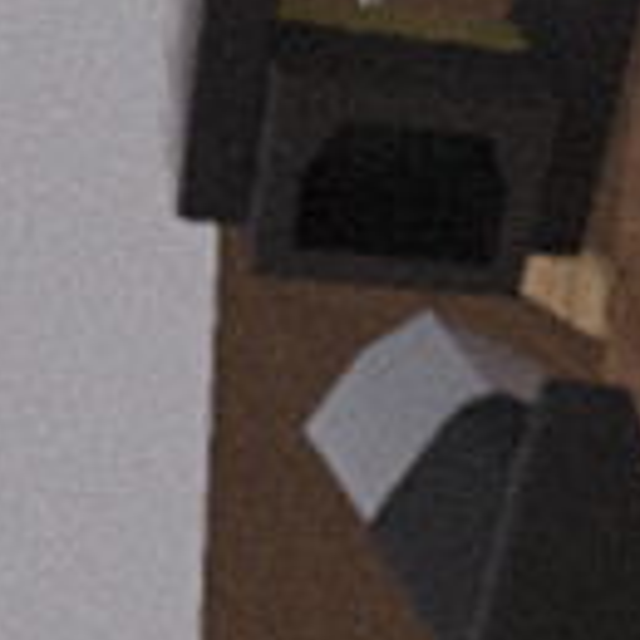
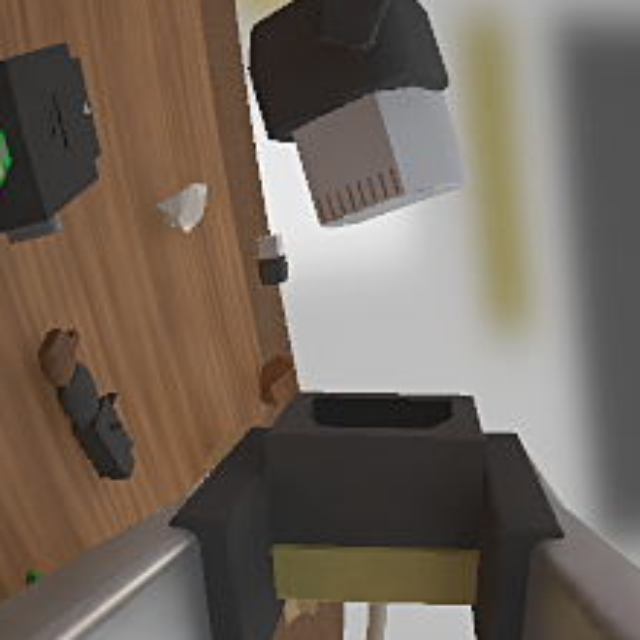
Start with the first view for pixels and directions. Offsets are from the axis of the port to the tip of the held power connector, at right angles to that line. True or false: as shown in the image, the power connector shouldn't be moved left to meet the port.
True
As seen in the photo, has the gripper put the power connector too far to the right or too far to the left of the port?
It has put it too far to the left.
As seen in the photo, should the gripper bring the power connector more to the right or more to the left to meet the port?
It should bring it more to the right.
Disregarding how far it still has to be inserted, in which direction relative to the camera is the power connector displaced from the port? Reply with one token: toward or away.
away
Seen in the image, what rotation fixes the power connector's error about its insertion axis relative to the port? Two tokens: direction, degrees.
anticlockwise 28
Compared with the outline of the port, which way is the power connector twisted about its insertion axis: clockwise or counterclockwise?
It's twisted clockwise.
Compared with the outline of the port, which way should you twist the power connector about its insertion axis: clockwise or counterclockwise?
Twist it counterclockwise.
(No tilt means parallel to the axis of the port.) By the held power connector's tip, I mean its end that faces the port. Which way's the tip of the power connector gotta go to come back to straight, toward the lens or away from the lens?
Away
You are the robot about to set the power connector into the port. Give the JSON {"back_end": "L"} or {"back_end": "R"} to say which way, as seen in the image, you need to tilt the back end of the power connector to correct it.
{"back_end": "L"}
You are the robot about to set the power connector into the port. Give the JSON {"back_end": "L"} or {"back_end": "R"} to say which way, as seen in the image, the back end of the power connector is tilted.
{"back_end": "R"}
